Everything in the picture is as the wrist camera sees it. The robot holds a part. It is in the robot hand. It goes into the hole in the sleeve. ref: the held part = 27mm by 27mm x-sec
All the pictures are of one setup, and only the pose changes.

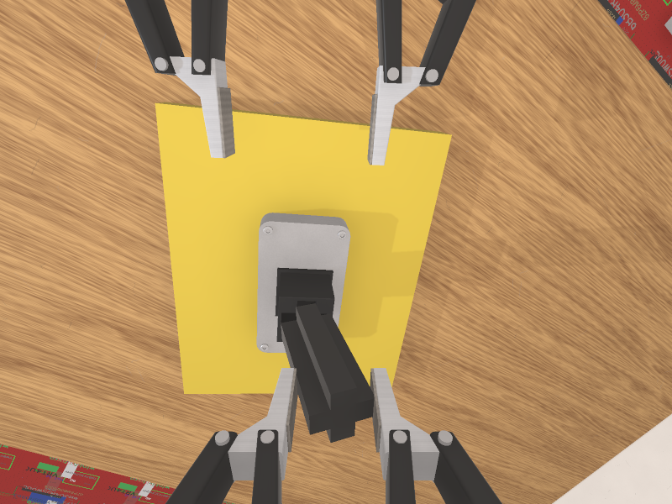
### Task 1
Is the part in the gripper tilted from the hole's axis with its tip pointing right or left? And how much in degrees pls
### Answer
left, 12°
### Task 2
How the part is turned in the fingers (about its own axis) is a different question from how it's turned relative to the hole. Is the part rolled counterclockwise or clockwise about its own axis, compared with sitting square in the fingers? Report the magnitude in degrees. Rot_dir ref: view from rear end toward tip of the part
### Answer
0°
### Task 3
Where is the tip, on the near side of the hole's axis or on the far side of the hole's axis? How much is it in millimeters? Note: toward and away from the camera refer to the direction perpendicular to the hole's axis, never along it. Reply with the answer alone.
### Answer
near side, 5.6 mm
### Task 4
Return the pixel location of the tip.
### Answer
(306, 326)

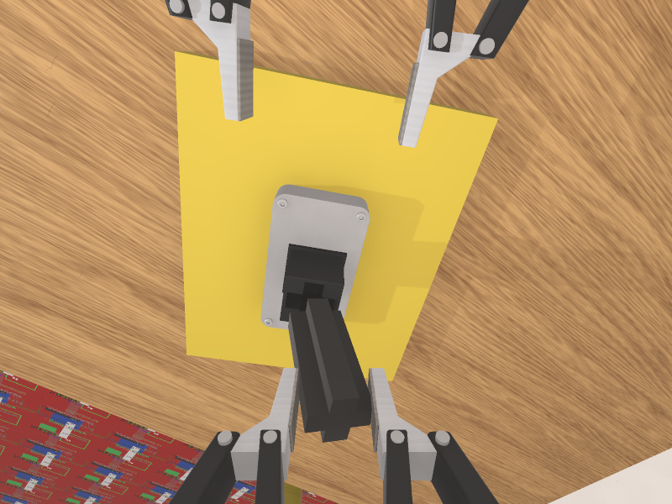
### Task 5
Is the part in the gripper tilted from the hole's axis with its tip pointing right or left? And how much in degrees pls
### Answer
left, 13°
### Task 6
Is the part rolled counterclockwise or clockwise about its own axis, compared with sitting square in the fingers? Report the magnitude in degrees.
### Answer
clockwise, 9°
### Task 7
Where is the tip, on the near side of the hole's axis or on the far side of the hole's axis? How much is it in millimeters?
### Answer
far side, 3.3 mm
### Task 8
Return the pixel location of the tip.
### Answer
(314, 318)

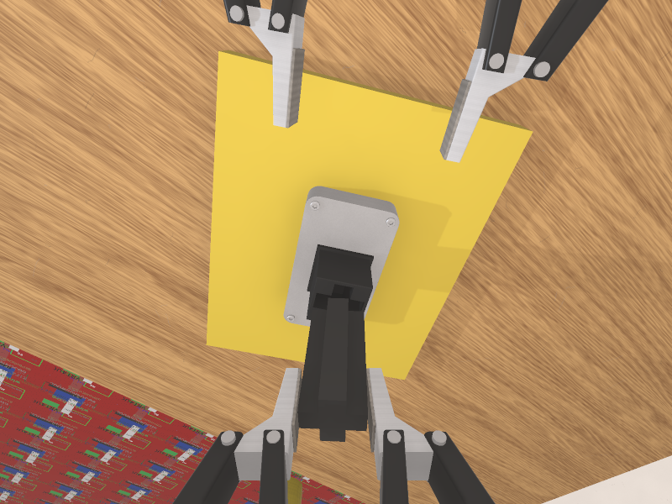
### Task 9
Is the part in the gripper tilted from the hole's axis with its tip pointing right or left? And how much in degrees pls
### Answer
right, 1°
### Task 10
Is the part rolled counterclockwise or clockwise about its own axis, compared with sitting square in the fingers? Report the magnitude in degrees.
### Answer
0°
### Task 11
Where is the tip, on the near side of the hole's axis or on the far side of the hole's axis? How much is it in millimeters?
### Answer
0.0 mm
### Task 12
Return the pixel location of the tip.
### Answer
(338, 317)

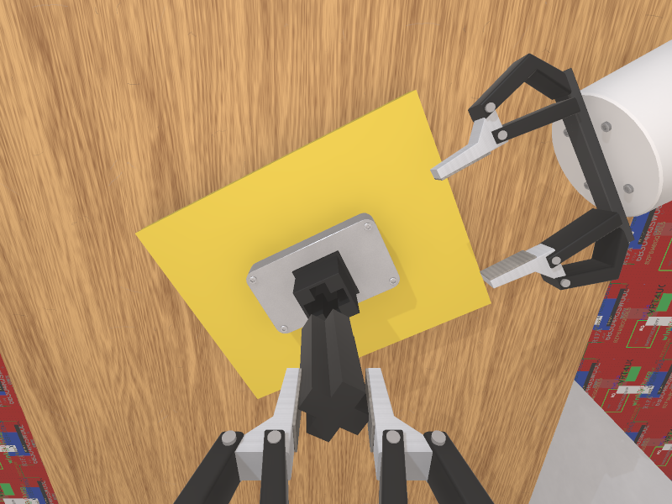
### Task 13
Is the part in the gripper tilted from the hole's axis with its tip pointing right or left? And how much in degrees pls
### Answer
left, 2°
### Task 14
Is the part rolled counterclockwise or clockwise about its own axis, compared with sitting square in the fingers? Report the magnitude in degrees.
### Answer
clockwise, 31°
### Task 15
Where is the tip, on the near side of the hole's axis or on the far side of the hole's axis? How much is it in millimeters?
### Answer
far side, 1.9 mm
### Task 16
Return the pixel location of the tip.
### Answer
(328, 332)
